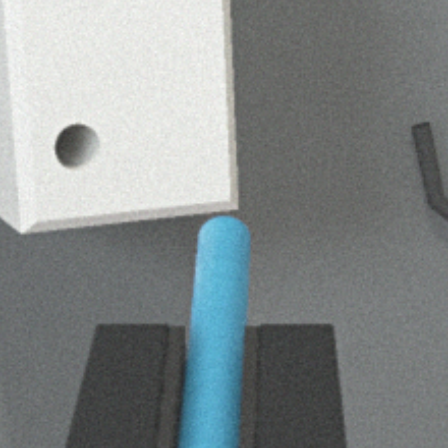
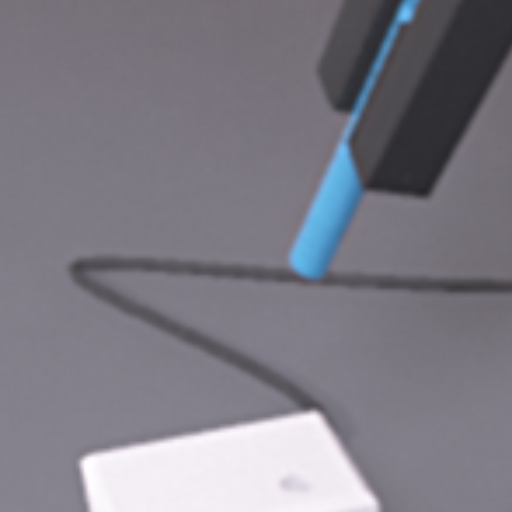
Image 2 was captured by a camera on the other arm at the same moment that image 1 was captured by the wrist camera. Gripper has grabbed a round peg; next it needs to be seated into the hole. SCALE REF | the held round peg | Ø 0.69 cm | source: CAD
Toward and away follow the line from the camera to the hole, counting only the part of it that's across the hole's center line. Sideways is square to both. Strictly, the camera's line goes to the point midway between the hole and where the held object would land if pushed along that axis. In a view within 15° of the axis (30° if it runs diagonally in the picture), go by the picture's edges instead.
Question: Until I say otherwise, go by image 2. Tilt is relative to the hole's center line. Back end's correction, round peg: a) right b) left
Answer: b

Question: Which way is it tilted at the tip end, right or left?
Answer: left

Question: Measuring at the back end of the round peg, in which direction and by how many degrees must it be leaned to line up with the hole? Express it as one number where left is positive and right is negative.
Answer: +23°

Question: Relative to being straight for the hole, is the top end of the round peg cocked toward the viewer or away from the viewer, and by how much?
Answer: Toward the viewer, 18°

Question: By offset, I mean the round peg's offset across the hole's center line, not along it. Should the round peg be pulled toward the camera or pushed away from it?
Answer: pulled

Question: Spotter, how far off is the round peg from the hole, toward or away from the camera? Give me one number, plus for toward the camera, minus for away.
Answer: -10.5 mm

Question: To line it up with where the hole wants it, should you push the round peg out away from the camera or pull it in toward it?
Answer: Pull in

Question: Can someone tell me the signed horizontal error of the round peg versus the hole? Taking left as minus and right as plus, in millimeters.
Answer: +5.3 mm

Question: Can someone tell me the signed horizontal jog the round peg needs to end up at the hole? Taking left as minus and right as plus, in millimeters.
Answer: -5.3 mm
